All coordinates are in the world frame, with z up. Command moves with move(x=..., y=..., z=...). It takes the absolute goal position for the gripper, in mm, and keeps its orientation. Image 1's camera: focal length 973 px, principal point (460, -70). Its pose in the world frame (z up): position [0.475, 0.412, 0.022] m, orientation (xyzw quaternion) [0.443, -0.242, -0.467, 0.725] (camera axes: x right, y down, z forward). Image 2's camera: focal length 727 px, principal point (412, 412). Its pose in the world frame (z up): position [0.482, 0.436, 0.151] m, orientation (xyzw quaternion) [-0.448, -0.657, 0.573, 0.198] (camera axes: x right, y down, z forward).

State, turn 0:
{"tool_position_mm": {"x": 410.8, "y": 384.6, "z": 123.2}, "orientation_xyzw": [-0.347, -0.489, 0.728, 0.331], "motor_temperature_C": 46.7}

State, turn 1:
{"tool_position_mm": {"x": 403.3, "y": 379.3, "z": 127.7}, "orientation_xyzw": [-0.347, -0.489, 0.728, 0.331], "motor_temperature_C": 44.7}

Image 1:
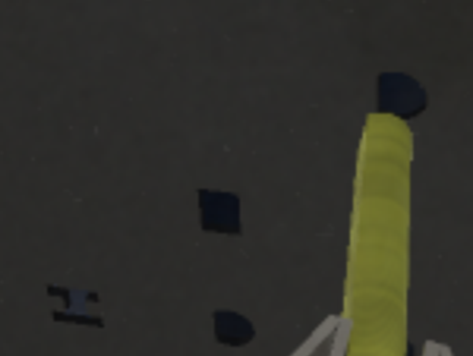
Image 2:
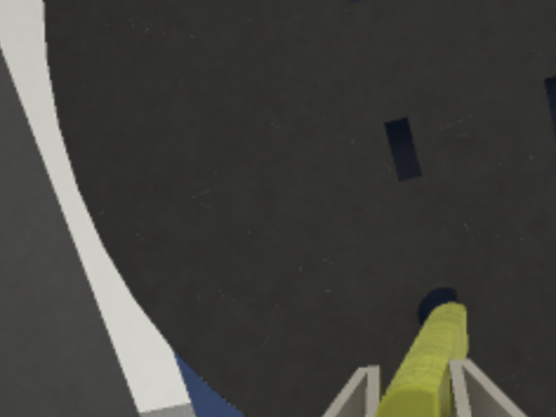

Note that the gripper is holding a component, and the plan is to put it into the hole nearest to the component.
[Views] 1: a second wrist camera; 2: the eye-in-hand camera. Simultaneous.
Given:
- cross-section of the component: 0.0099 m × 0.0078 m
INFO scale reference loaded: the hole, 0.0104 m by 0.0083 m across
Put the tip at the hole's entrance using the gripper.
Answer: move(x=394.3, y=372.7, z=129.0)
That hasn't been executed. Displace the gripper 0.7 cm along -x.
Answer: move(x=396.3, y=379.3, z=127.7)
